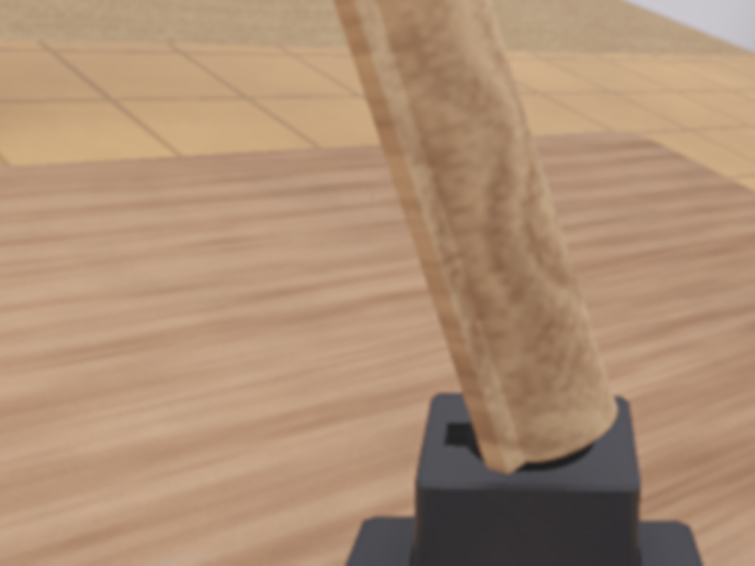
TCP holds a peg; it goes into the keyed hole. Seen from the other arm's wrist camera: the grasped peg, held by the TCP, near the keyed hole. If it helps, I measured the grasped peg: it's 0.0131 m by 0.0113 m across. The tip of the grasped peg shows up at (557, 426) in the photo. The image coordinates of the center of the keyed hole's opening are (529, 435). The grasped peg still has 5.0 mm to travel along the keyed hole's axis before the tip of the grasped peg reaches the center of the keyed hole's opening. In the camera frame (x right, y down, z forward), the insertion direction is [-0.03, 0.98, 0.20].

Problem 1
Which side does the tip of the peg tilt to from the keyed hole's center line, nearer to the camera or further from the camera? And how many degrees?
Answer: 3.4 deg nearer

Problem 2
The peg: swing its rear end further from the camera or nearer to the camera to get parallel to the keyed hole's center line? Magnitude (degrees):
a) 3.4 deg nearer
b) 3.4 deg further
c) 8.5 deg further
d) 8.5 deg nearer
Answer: a

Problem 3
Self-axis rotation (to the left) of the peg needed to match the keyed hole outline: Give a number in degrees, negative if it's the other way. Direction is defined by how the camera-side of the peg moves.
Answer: 43.4

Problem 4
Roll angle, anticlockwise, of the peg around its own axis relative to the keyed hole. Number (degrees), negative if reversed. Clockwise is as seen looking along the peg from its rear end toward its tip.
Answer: 43.4

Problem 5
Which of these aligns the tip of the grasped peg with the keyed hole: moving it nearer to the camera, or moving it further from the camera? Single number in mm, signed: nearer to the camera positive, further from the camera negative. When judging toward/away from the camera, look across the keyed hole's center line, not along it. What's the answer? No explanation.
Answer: -7

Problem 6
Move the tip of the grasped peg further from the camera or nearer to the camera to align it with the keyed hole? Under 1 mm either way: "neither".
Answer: Further

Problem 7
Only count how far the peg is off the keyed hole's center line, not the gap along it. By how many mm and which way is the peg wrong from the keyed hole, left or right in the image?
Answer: 3 mm right

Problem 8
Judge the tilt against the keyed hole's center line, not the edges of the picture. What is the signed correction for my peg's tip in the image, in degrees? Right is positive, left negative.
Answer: -18.4°

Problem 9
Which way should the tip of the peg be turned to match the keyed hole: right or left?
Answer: Left

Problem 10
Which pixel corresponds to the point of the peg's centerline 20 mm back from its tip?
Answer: (492, 223)

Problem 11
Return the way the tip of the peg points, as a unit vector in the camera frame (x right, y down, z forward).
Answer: [0.29, 0.95, 0.14]

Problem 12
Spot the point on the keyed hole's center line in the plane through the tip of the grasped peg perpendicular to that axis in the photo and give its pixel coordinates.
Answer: (530, 388)

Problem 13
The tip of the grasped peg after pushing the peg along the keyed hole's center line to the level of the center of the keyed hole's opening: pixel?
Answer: (555, 476)
